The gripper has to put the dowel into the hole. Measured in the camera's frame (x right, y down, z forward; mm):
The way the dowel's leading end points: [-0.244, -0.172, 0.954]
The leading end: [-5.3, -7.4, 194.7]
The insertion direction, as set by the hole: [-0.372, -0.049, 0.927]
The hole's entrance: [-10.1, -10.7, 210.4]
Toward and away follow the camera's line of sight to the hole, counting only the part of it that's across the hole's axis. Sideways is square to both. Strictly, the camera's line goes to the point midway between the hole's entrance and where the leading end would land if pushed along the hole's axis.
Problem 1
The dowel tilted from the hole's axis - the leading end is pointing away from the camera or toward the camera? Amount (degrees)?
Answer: away, 7°

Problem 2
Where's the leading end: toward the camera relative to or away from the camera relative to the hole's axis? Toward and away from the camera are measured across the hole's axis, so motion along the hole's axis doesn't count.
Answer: toward

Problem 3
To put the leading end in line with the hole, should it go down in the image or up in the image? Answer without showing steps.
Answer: up

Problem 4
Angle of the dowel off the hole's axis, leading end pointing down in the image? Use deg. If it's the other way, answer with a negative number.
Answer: -7
